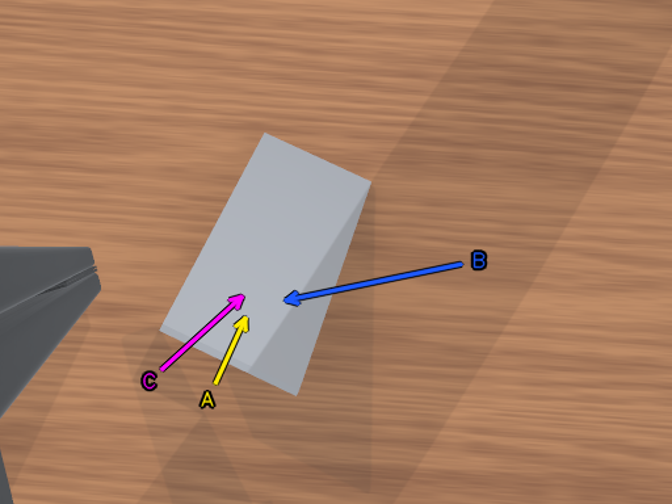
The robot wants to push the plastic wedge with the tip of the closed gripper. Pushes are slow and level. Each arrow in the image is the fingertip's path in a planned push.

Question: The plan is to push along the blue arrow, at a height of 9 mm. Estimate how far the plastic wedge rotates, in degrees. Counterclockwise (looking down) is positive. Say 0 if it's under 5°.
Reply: -16
